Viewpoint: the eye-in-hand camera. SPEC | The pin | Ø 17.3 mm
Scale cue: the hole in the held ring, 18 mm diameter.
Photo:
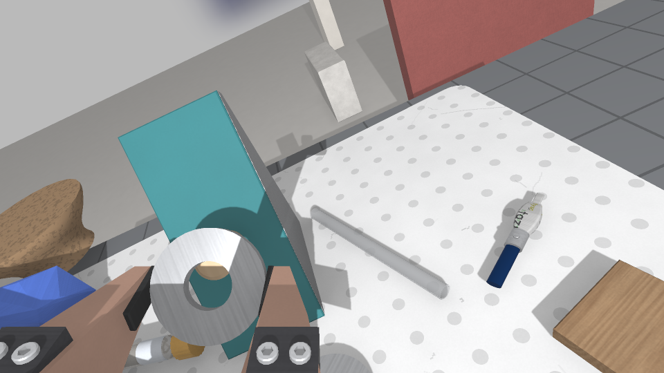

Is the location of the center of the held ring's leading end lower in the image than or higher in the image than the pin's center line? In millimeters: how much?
Lower, 4.4 mm
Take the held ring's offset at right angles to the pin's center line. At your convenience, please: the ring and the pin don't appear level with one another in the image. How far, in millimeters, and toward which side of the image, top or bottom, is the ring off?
Toward the bottom, 4.4 mm
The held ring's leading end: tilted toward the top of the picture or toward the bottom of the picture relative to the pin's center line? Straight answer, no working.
Down
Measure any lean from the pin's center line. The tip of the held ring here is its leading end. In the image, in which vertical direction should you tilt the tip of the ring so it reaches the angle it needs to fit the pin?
Up
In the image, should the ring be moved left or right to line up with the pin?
Left
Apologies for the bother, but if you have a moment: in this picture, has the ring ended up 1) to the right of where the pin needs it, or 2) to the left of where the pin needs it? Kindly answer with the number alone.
1
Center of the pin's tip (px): (211, 261)
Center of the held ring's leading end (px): (212, 283)
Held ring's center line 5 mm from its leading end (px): (207, 285)
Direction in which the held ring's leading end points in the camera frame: [0.00, 0.12, 0.99]
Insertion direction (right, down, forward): [0.00, -0.06, 1.00]
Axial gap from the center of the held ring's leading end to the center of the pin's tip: 15.5 mm
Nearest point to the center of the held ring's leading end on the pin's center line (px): (198, 272)
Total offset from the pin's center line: 6.8 mm
